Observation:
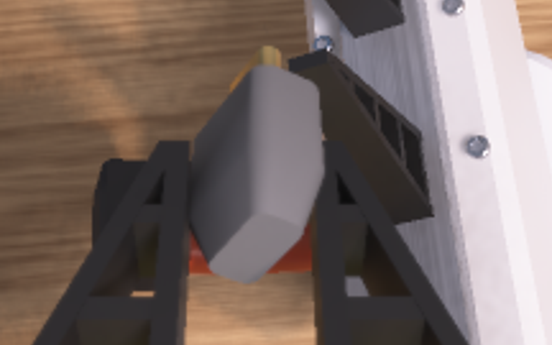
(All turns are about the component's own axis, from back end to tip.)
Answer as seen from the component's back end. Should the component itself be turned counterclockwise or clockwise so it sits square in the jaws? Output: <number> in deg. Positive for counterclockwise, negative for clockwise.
30
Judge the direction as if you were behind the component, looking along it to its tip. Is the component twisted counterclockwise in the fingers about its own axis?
No
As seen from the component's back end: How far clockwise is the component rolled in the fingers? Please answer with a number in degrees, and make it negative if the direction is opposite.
30
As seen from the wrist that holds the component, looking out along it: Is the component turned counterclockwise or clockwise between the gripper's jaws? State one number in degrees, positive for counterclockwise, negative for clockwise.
-30
